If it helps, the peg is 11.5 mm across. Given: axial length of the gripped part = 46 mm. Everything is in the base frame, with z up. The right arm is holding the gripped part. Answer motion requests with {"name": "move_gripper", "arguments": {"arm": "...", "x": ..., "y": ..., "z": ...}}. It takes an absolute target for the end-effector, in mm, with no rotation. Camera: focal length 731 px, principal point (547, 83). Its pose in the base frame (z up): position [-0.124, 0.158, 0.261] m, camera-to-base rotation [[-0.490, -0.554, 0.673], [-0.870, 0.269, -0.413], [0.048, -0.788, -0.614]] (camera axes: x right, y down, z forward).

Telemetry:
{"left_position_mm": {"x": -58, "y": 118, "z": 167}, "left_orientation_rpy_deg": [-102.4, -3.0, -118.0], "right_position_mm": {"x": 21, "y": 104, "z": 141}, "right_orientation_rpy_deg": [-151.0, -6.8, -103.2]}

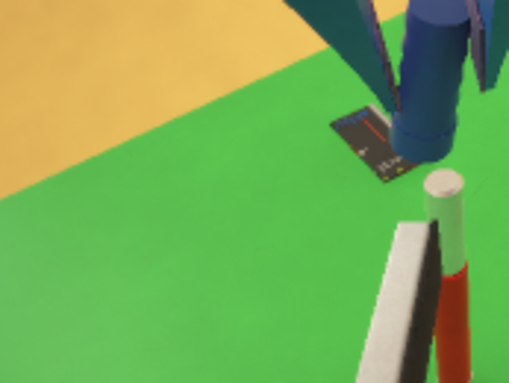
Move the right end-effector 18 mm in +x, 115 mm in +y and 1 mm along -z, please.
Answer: {"name": "move_gripper", "arguments": {"arm": "right", "x": 39, "y": 219, "z": 140}}
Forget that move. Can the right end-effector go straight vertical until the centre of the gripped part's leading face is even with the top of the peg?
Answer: {"name": "move_gripper", "arguments": {"arm": "right", "x": 21, "y": 104, "z": 127}}
